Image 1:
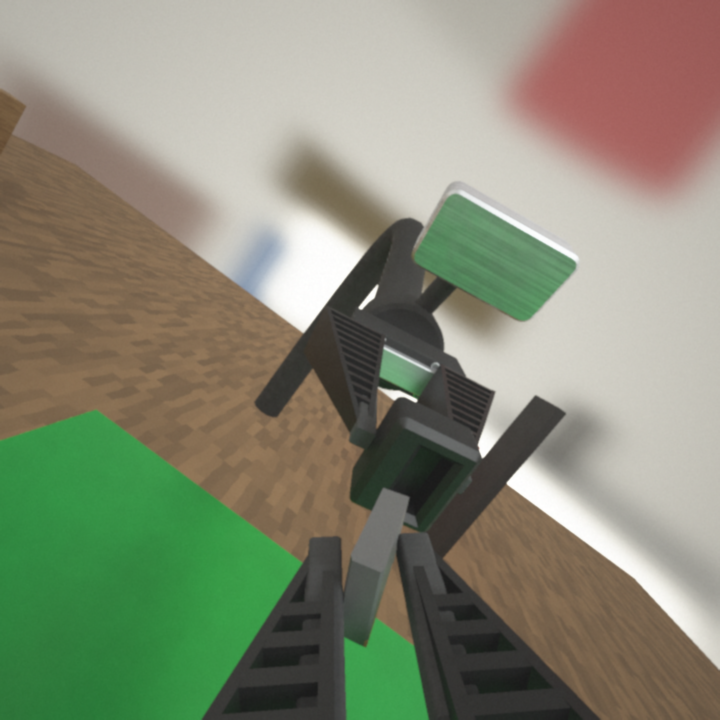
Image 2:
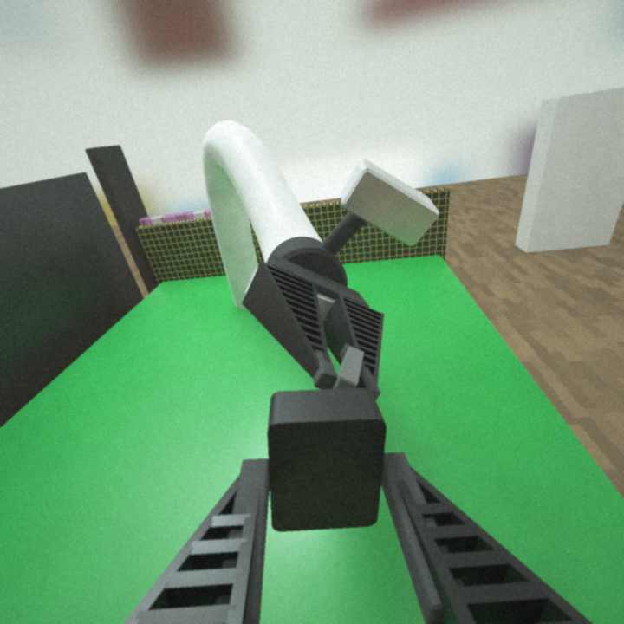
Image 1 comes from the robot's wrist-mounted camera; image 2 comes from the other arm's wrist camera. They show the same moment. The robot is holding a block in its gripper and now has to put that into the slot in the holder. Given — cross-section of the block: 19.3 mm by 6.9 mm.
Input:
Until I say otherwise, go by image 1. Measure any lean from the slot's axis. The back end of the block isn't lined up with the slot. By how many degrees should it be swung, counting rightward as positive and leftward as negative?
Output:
+14°
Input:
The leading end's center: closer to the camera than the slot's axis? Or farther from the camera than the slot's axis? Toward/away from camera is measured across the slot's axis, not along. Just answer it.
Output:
Closer
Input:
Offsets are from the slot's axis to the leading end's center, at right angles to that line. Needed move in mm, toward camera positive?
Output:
-5.7 mm
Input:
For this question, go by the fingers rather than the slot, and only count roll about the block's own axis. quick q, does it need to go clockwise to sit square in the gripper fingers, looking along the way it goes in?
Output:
no
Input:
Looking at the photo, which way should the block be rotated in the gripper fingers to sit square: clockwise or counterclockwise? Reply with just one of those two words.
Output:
counterclockwise
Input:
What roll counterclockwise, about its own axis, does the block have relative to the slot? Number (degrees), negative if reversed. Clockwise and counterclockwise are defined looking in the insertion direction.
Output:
+18
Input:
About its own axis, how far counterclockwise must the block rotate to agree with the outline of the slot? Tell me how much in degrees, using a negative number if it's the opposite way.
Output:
-18
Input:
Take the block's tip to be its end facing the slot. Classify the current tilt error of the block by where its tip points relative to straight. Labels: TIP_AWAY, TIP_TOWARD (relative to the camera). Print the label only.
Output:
TIP_AWAY
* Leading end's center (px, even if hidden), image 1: (389, 523)
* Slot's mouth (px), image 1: (418, 487)
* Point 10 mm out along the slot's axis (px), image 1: (421, 511)
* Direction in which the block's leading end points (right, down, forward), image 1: [0.31, -0.17, 0.94]
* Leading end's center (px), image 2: (339, 400)
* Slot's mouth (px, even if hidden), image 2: (314, 438)
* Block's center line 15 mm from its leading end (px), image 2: (345, 378)
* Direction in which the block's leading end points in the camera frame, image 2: [-0.24, 0.33, -0.91]
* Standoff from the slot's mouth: 19.3 mm
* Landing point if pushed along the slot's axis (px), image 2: (348, 437)
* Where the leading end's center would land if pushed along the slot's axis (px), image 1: (388, 474)
